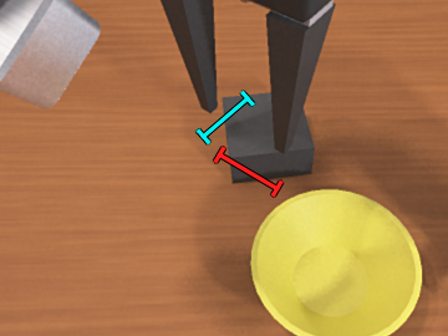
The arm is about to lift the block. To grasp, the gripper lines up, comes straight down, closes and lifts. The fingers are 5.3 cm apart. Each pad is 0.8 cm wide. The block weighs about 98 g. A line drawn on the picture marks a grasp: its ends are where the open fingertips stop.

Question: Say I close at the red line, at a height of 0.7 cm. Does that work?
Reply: No
